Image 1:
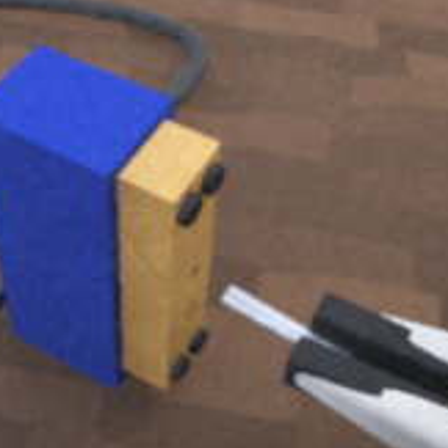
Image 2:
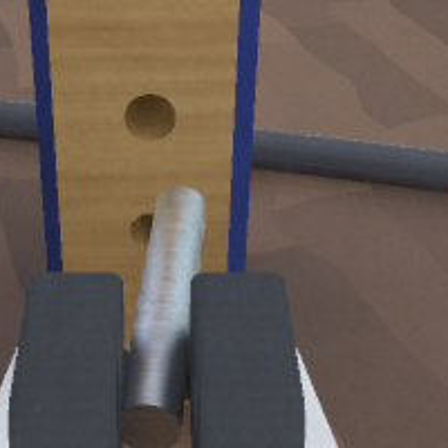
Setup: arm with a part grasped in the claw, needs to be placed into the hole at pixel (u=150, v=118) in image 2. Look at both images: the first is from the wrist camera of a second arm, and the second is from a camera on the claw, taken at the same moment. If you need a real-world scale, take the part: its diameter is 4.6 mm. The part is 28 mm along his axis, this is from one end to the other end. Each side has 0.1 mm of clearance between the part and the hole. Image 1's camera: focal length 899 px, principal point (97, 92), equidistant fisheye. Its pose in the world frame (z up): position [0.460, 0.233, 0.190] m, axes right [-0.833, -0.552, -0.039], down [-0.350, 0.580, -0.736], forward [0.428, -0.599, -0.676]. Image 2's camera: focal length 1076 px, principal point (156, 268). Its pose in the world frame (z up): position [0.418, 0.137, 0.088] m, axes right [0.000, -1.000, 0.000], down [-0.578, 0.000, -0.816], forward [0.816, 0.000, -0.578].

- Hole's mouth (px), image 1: (192, 275)
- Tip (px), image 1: (227, 294)
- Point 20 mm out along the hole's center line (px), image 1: (281, 316)
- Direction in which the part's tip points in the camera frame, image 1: [-0.78, -0.41, 0.48]
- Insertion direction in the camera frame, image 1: [-0.83, -0.35, 0.43]
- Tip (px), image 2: (181, 208)
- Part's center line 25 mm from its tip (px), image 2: (153, 395)
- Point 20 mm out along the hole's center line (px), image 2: (148, 238)
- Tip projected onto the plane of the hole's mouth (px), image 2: (179, 169)
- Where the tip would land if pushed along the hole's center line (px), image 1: (198, 281)

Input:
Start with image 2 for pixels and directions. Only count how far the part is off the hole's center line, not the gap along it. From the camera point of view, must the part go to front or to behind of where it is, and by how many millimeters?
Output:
To front, 5.5 mm

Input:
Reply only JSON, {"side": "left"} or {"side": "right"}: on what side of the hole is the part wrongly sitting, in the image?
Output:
{"side": "right"}
